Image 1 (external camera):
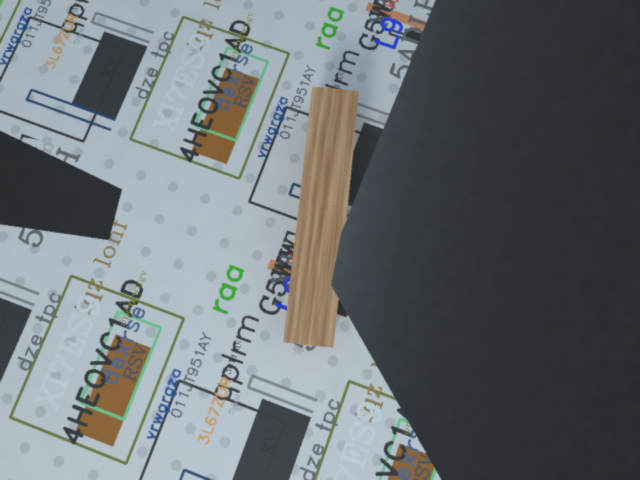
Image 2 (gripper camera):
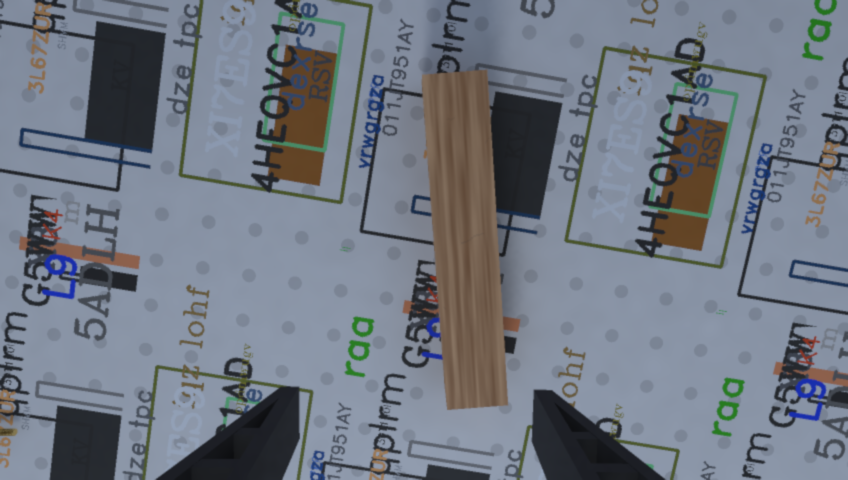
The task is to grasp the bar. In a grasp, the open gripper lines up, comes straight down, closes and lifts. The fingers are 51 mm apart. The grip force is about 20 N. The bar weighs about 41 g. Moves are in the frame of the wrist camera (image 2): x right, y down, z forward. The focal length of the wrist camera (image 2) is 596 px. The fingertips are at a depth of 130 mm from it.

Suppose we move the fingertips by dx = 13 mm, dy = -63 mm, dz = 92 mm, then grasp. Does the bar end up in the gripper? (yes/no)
yes
